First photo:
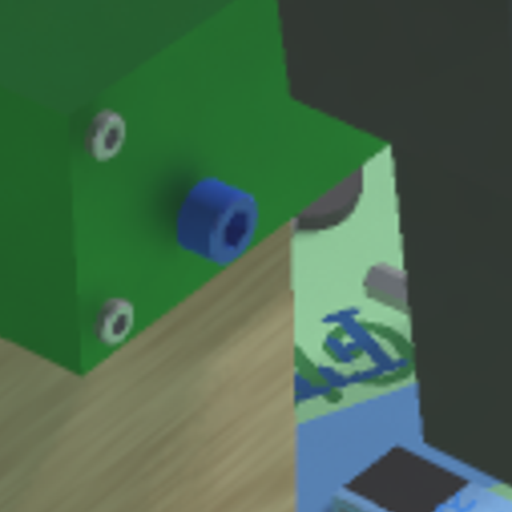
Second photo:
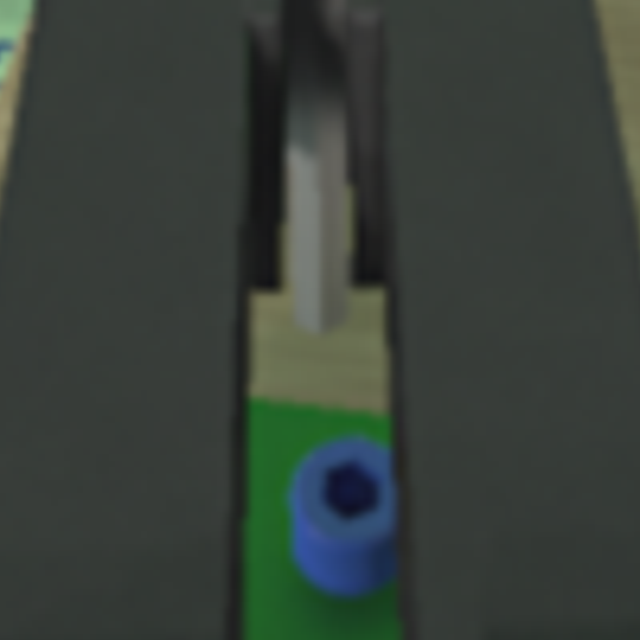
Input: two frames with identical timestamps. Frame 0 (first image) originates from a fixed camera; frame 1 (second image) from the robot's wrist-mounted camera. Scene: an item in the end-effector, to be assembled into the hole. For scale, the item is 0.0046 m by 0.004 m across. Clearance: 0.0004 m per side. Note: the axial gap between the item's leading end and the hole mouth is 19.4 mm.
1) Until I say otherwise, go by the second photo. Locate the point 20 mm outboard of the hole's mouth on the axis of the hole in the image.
[349, 309]
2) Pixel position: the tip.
[320, 311]
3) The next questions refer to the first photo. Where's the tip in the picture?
[372, 278]
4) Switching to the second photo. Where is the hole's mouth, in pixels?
[351, 489]
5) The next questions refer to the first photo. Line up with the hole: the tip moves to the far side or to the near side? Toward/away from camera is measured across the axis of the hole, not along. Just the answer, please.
Near side
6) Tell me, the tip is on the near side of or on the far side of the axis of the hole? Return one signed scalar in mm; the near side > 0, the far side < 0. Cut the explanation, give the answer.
-1.7
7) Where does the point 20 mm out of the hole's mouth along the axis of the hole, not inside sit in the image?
[365, 288]
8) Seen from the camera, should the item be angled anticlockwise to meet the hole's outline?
No
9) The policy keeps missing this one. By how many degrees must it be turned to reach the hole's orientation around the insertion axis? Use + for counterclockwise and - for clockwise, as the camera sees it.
-10.2°
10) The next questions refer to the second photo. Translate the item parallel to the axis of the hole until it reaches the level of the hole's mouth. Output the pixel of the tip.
[324, 484]
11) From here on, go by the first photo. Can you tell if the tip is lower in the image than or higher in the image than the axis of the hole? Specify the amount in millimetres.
1.4 mm higher
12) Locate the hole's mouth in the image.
[235, 229]
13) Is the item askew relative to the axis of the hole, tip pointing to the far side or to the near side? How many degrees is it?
Hard to tell from this view: probably between 25.0° to the near side and 4.0° to the far side. A closer look or another angle would help.
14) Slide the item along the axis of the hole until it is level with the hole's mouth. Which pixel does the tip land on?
[246, 222]
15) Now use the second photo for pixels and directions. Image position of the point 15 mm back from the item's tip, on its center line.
[318, 163]
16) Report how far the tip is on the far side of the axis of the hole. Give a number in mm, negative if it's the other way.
0.5
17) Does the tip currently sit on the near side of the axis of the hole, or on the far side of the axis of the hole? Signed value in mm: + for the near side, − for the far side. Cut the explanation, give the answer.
-0.5
